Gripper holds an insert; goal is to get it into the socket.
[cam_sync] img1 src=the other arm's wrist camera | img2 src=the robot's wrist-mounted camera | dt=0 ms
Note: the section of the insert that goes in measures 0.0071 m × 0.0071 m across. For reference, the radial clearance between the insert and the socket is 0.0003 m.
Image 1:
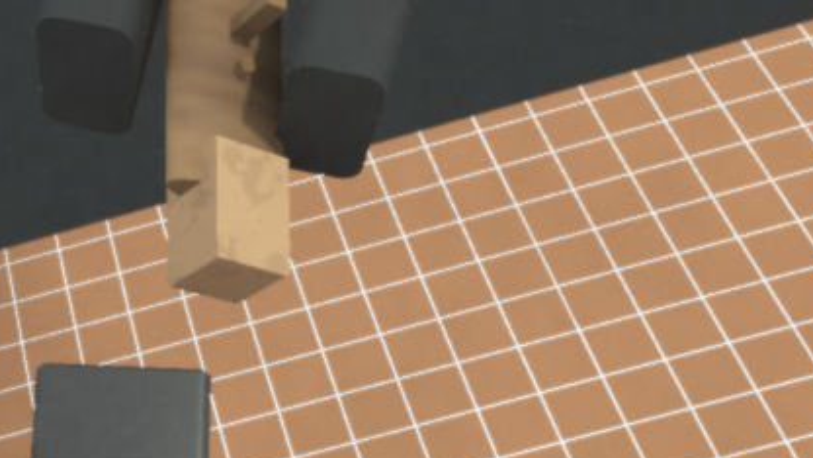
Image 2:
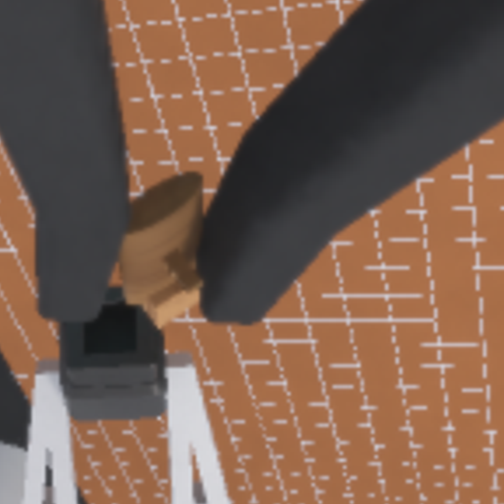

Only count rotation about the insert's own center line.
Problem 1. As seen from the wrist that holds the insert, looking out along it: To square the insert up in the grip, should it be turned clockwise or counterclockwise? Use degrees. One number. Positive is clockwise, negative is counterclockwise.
32
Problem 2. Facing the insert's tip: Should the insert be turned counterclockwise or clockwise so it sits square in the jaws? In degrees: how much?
32° counterclockwise
